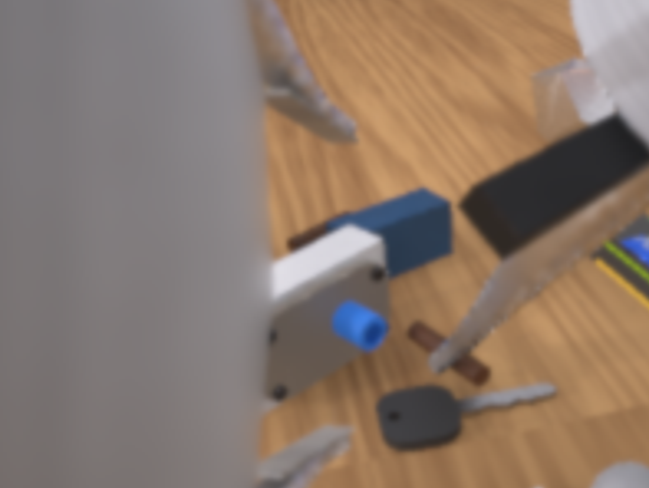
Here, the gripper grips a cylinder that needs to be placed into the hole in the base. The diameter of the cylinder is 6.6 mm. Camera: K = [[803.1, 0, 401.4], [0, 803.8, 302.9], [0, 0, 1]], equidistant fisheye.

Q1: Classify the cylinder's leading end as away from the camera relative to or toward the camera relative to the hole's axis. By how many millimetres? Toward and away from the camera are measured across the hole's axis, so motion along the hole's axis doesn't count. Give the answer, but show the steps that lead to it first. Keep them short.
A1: Tip at (415, 330), hole at (373, 333)
Gap along the axis ≈ 2.9 mm
Pushed straight in, it lands at (408, 326)
Its miss has a component of 27.9 px away from the camera
Scale that way ≈ 2.03 px/mm
Offset = 27.9 / 2.03 = 13.7 mm
So: Away, 13.7 mm

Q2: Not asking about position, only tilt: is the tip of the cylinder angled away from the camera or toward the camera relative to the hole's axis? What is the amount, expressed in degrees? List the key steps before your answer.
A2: Tip at (415, 330)
30 mm back along its center line: (480, 375)
If it were straight, that would be at (490, 369)
The difference has a component of 5.8 px toward the camera
At about 1.78 px/mm, that's 5.8 / 1.78 = 3.3 mm
Its tail end leans asin(3.3 / 30) = 6° that way, so its tip points away from the camera
So: Away, 6°

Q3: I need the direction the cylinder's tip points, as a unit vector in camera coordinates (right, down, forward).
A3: [-0.60, -0.40, 0.70]

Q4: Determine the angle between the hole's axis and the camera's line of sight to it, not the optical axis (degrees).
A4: 51°
